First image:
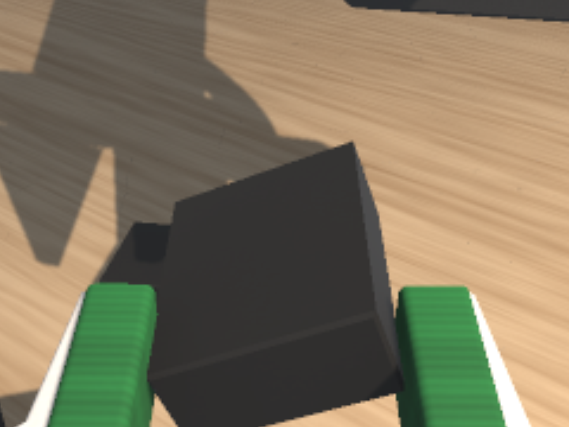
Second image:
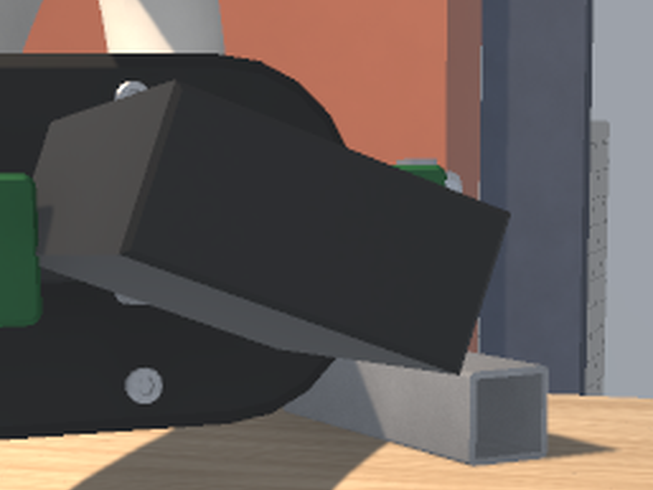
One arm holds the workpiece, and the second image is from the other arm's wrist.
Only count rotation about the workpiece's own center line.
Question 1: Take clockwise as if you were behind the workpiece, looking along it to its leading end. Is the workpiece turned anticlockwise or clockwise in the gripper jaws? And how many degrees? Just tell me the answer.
Anticlockwise, 21.0°

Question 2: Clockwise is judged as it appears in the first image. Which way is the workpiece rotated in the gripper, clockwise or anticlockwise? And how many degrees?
Anticlockwise, 21.0°

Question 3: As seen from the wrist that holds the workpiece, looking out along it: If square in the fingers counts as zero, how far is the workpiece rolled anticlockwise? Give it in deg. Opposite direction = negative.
21.0
